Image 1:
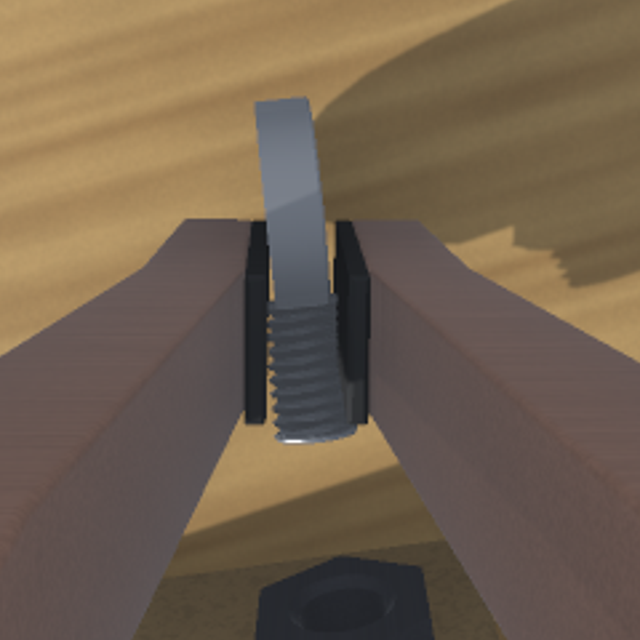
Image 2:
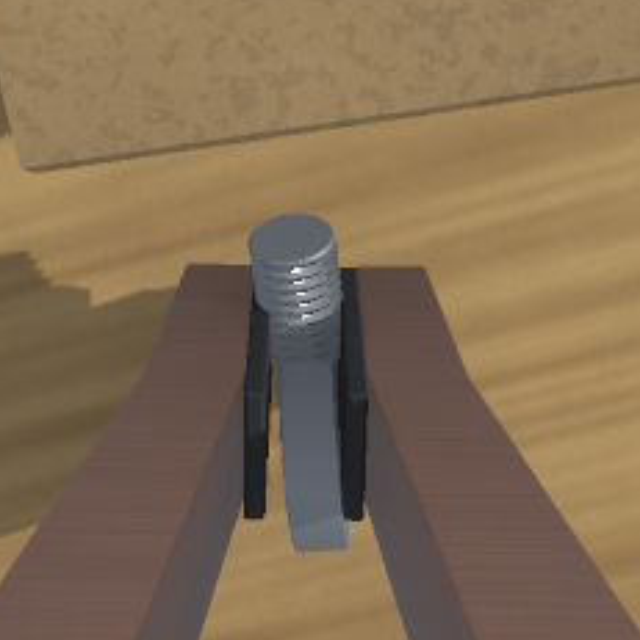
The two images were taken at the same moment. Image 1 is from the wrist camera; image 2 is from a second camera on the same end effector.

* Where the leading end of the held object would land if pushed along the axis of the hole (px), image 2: [262, 60]
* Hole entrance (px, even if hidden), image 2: [262, 60]
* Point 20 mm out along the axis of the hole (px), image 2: [291, 233]
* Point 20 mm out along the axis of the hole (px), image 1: [316, 438]

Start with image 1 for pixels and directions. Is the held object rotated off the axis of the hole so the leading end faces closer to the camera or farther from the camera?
Closer

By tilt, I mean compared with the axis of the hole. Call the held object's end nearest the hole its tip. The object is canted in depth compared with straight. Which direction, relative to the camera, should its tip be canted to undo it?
Away from the camera
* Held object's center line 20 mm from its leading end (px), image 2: [309, 373]
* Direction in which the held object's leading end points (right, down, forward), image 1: [0.11, 0.99, -0.08]

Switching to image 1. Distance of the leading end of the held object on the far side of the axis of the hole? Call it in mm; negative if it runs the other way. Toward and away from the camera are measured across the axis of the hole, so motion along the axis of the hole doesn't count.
0.0
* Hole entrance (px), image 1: [341, 602]
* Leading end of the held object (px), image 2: [291, 236]
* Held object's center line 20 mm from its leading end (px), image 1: [297, 261]
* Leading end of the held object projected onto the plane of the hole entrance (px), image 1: [342, 602]

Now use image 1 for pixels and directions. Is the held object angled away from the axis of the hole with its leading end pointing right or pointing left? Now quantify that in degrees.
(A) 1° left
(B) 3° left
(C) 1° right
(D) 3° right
B
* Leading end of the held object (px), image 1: [316, 435]

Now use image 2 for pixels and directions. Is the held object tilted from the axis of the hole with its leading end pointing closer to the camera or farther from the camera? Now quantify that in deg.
11° closer

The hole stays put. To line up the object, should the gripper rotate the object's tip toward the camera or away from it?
Rotate the tip 11° away from the camera.
